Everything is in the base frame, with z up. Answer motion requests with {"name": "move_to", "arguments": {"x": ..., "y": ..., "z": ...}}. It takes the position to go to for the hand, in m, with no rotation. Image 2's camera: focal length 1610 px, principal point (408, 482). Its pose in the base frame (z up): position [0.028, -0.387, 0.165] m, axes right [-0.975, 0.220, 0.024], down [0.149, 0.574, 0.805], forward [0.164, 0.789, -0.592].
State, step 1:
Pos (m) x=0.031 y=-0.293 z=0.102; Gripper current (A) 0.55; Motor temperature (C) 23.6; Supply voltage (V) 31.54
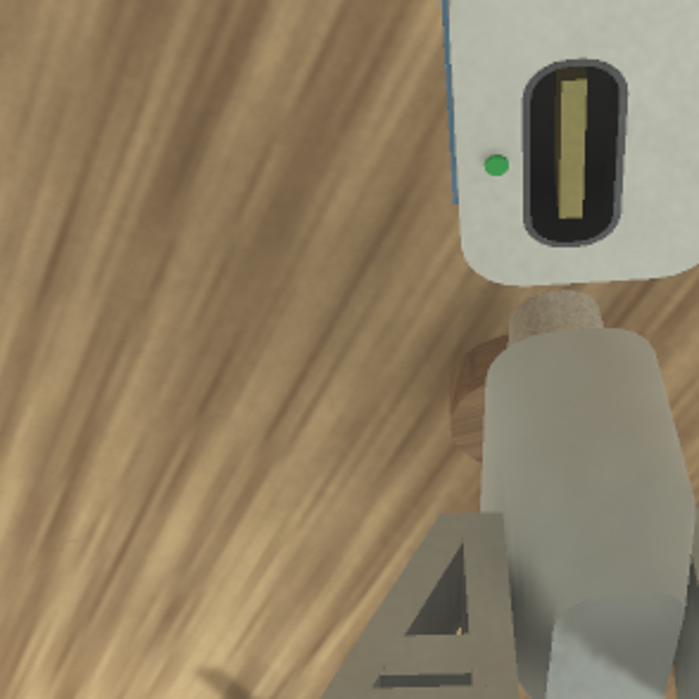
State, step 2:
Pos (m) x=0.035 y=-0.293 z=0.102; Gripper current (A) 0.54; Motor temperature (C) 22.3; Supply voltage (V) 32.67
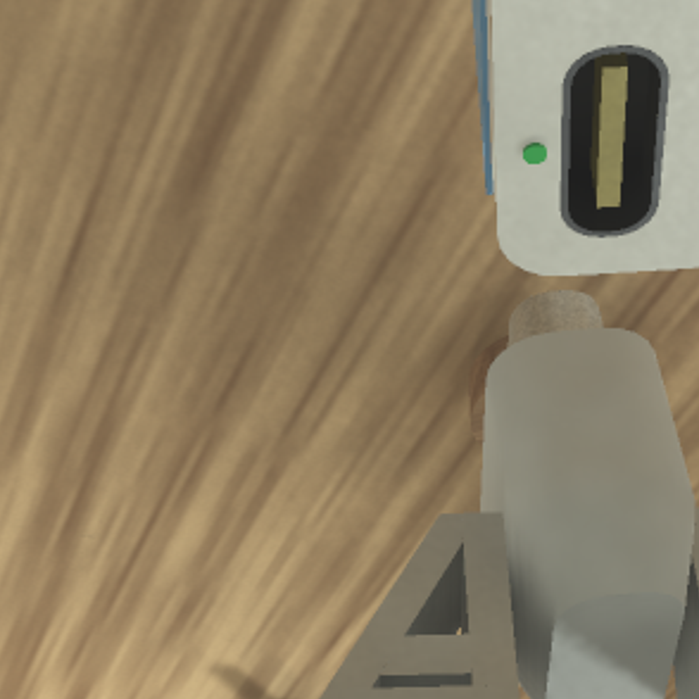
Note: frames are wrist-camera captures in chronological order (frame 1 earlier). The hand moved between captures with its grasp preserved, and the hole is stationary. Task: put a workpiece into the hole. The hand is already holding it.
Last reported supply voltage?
32.67 V
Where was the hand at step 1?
x=0.031 y=-0.293 z=0.102
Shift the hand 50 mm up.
{"name": "move_to", "arguments": {"x": 0.035, "y": -0.293, "z": 0.152}}
